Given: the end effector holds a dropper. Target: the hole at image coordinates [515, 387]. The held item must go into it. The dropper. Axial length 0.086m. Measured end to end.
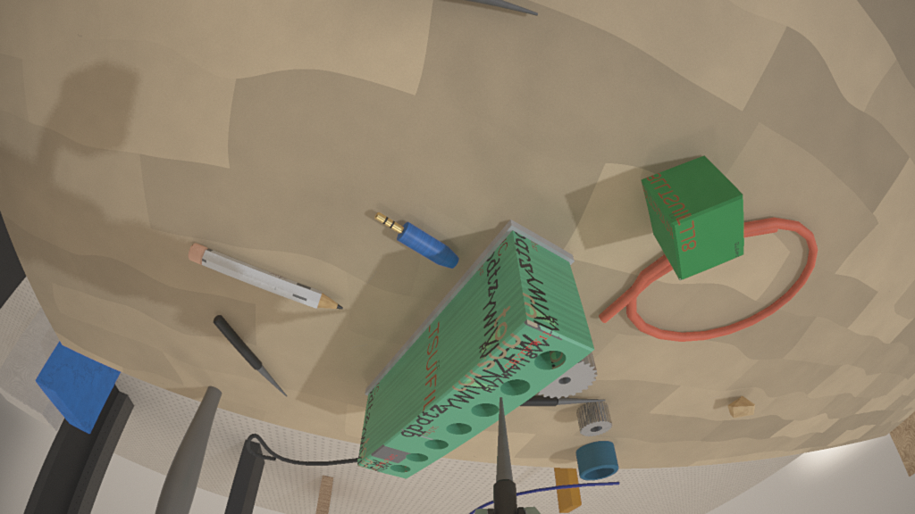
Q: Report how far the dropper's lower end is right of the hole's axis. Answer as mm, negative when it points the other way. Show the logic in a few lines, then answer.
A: Tip at (500, 397), hole at (515, 387)
Gap along the axis ≈ 9.9 mm
Pushed straight in, it lands at (499, 377)
Its miss has a component of 14.9 px left
Scale that way ≈ 2.45 px/mm
Offset = 14.9 / 2.45 = 6.1 mm
So: -6.1

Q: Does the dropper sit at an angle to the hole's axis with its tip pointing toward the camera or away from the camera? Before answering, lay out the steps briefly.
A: Tip at (500, 397)
30 mm back along its center line: (503, 464)
If it were straight, that would be at (505, 469)
The difference has a component of 3.8 px toward the camera
At about 1.04 px/mm, that's 3.8 / 1.04 = 3.7 mm
Its back end leans asin(3.7 / 30) = 7° that way, so its tip points away from the camera
So: Away

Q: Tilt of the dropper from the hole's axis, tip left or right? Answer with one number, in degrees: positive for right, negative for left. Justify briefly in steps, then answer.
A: Tip at (500, 397)
30 mm back along its center line: (503, 464)
If it were straight, that would be at (505, 469)
The difference has a component of 1.1 px left
At about 2.94 px/mm, that's 1.1 / 2.94 = 0.4 mm
Its back end leans asin(0.4 / 30) = 1° that way, so its tip points right
So: 1

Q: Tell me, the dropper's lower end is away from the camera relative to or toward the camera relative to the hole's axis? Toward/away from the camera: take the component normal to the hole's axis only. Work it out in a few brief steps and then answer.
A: Tip at (500, 397), hole at (515, 387)
Gap along the axis ≈ 9.9 mm
Pushed straight in, it lands at (499, 377)
Its miss has a component of 12.1 px toward the camera
Scale that way ≈ 1.33 px/mm
Offset = 12.1 / 1.33 = 9.1 mm
So: Toward

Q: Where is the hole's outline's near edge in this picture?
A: (514, 379)

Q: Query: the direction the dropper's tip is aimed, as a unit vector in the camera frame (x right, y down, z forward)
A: [0.03, -0.52, 0.85]

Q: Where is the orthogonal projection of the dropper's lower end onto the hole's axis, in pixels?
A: (517, 407)
